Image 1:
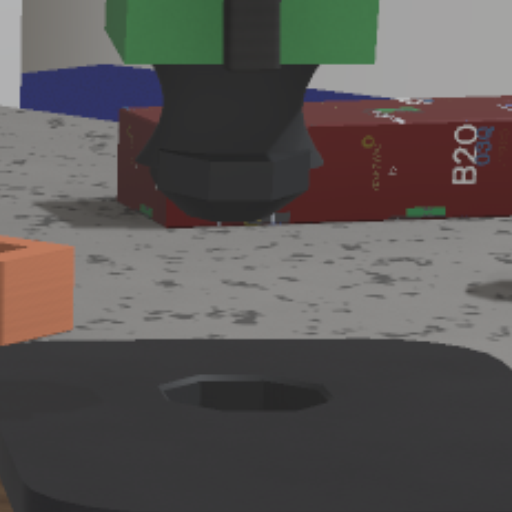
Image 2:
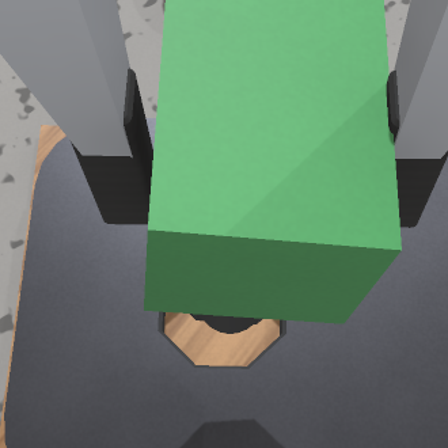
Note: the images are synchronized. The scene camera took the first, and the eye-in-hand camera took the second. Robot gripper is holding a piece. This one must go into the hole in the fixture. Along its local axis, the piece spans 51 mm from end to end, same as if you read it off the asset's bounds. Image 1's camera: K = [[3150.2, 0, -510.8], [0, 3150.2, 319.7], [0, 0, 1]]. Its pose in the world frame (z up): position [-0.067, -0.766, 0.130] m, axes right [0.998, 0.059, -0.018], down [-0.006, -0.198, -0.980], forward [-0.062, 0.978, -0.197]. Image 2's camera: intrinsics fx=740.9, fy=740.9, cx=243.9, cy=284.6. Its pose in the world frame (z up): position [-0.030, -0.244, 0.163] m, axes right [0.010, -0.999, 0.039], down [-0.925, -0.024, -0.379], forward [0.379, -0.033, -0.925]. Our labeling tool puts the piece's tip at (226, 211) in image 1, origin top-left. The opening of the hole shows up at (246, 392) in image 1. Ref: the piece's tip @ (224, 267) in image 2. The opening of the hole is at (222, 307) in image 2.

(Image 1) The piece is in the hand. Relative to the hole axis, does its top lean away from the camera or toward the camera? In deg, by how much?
Toward, 6°
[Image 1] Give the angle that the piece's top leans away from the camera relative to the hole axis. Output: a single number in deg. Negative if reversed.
-6
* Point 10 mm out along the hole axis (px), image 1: (247, 334)
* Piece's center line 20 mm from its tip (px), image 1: (233, 93)
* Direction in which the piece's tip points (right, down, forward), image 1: [0.01, 0.95, 0.30]
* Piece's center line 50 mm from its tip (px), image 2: (275, 91)
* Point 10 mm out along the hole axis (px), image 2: (223, 289)
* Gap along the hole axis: 31 mm
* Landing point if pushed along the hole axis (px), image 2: (222, 324)
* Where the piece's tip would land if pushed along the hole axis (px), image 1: (221, 392)
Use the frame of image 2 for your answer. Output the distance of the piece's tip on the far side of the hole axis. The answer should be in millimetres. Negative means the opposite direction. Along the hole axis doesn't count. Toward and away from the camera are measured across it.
-4
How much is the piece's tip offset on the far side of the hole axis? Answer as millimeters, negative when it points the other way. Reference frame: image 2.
-4
